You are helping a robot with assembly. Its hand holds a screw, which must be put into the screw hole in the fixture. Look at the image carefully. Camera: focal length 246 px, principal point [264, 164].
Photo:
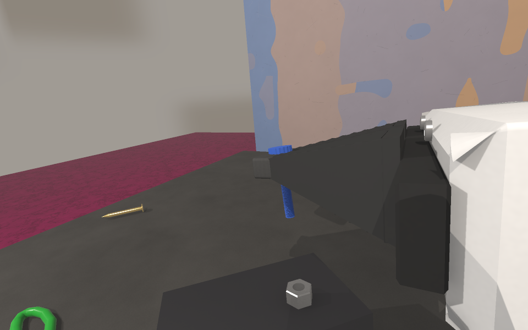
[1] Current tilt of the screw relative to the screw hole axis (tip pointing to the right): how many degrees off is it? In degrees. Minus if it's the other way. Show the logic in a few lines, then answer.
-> Tip at [290, 216]
20 mm back along its center line: [283, 170]
If it were straight, that would be at [286, 170]
The difference has a component of 2.8 px to the left
At about 2.47 px/mm, that's 2.8 / 2.47 = 1.1 mm
Its back end leans asin(1.1 / 20) = 3° that way, so its tip points to the right
=> 3
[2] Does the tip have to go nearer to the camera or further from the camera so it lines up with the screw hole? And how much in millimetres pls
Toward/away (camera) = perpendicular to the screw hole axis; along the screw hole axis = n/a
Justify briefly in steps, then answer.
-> Tip at [290, 216], screw hole at [298, 286]
Gap along the axis ≈ 30.2 mm
Pushed straight in, it lands at [296, 281]
Its miss has a component of 5.8 px further from the camera
Scale that way ≈ 1.52 px/mm
Offset = 5.8 / 1.52 = 3.8 mm
=> Nearer, 3.8 mm
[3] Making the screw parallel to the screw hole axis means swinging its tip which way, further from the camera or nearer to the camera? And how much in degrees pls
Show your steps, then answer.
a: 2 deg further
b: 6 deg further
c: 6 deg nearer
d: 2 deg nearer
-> If it were straight, the screw would be seen about 68° from end-on
It's seen about 70° from end-on
Its back end leans 70 - 68 = 2° further from the camera, so its tip points nearer to the camera
=> a
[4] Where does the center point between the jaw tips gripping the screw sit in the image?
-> [268, 162]
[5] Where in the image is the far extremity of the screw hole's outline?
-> [298, 282]
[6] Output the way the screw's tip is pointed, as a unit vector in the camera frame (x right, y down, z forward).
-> [0.16, 0.98, 0.14]
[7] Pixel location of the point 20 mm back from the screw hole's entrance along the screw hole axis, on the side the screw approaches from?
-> [294, 243]
